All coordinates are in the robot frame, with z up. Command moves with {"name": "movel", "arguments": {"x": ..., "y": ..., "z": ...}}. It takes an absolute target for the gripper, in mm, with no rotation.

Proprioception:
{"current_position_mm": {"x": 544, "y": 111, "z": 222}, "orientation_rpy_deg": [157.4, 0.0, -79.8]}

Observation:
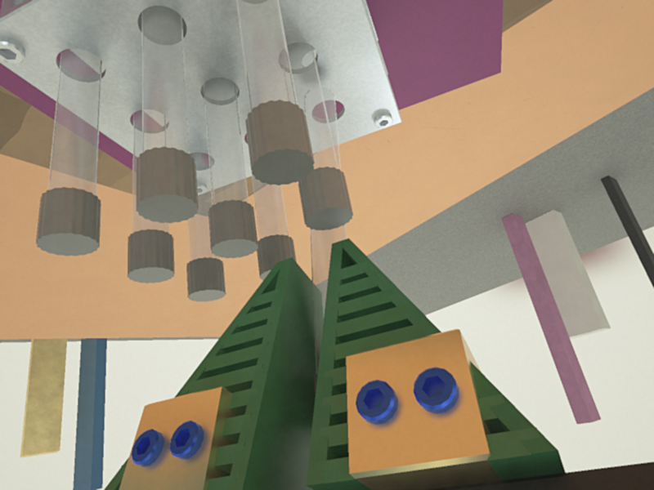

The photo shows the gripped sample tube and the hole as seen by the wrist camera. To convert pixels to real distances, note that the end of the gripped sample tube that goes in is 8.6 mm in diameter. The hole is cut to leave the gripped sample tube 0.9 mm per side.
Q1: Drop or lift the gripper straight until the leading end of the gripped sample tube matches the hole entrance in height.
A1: {"name": "movel", "arguments": {"x": 544, "y": 111, "z": 218}}
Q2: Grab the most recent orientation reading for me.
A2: [157.4, 0.0, -79.8]
